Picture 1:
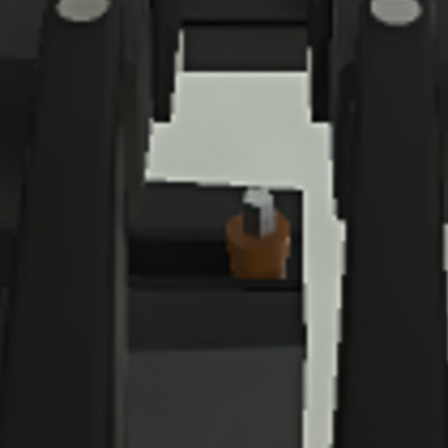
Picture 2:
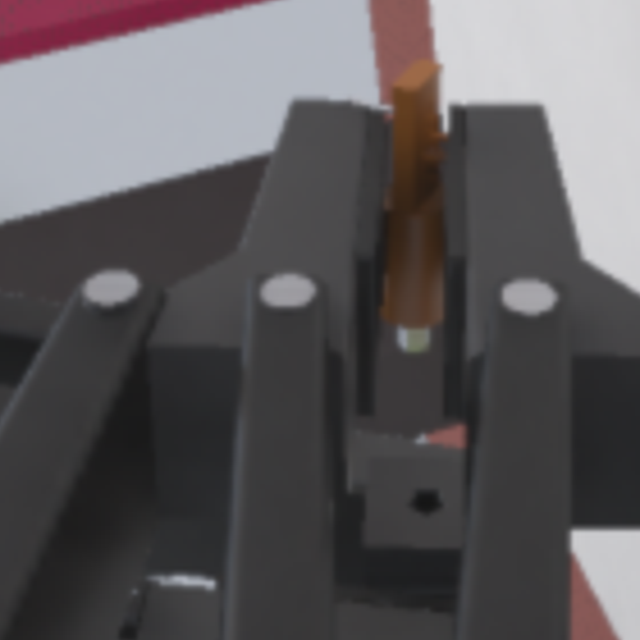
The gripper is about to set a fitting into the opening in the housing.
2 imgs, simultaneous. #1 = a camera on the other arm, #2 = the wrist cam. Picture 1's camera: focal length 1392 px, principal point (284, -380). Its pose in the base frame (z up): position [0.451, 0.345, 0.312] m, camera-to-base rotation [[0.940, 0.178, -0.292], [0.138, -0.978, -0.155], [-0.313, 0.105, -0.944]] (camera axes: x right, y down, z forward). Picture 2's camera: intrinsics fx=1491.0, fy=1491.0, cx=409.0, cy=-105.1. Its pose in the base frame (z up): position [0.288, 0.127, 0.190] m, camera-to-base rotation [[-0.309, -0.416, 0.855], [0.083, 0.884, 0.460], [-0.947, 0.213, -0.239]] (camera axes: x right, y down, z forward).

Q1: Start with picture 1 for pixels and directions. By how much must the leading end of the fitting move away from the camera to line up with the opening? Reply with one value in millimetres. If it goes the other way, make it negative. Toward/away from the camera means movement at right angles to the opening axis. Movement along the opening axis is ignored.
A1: 1.6
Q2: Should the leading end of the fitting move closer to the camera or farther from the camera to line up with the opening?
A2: farther
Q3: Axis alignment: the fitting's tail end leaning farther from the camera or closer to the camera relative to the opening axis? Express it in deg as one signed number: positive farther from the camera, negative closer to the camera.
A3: 0
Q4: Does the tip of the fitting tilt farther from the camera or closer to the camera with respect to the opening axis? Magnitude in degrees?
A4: 0 deg
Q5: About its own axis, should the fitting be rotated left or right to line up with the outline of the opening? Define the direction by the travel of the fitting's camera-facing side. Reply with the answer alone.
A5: left
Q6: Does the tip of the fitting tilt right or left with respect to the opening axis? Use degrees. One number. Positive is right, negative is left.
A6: -1
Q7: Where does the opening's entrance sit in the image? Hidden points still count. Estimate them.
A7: (245, 38)
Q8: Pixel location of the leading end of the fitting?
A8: (258, 196)
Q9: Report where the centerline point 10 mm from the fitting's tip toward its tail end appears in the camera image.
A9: (258, 265)
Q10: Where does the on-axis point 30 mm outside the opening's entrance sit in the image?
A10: (243, 251)
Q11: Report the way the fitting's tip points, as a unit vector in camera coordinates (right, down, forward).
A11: [0.00, -0.97, -0.24]
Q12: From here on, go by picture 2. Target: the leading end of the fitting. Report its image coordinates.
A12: (414, 343)
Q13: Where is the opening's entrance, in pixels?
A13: (426, 500)
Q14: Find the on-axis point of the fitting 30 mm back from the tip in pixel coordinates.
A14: (416, 104)
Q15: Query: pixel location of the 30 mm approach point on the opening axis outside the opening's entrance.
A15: (429, 282)
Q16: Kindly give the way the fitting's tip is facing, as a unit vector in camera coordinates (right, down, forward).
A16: [-0.01, 0.94, 0.33]
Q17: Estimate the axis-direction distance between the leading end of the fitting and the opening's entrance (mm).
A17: 20.7 mm
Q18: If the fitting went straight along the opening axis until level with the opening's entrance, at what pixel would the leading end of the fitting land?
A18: (413, 489)
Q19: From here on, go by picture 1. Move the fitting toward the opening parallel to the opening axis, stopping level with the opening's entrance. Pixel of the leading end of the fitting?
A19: (259, 45)
